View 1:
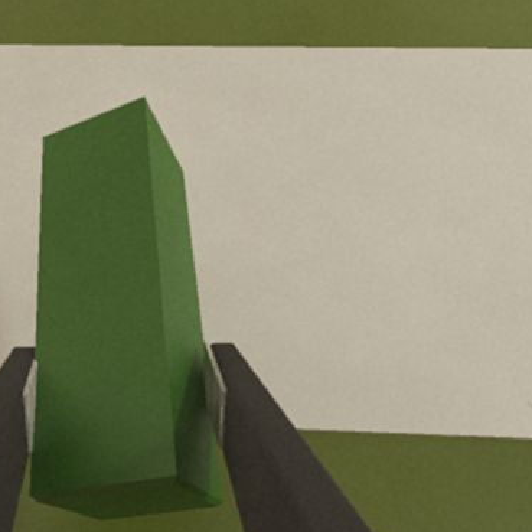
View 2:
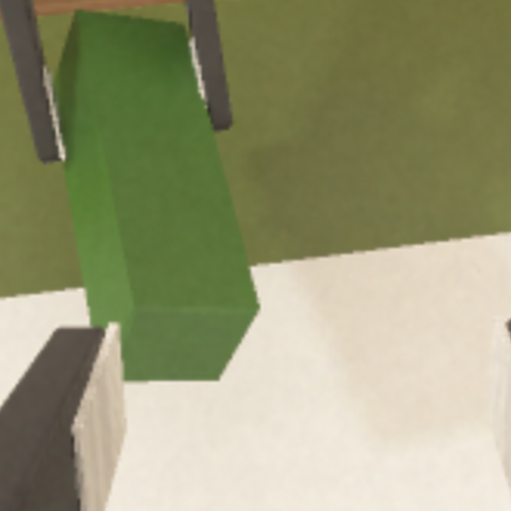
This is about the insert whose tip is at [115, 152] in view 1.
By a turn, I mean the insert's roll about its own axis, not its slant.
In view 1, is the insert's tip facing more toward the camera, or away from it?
away
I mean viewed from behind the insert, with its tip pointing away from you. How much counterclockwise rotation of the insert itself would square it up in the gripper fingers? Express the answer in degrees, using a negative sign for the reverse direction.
-24
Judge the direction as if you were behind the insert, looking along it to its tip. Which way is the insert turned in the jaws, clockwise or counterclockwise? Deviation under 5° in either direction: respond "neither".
counterclockwise
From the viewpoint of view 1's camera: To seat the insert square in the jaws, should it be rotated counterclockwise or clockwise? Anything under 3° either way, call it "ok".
clockwise
